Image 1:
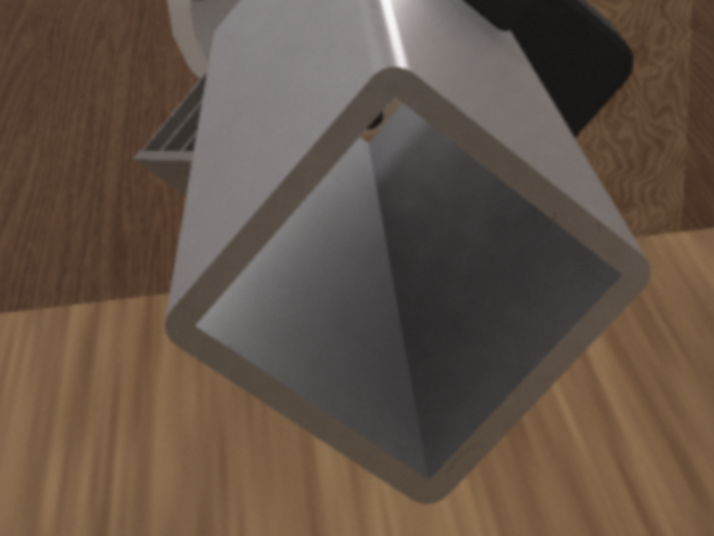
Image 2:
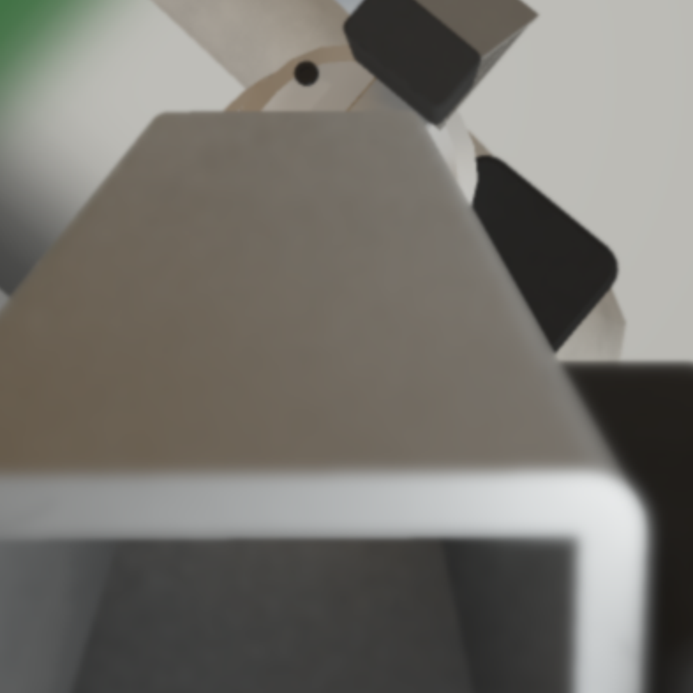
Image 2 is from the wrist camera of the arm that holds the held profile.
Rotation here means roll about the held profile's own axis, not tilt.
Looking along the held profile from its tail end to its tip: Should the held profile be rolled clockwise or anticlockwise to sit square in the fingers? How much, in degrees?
0.3° clockwise
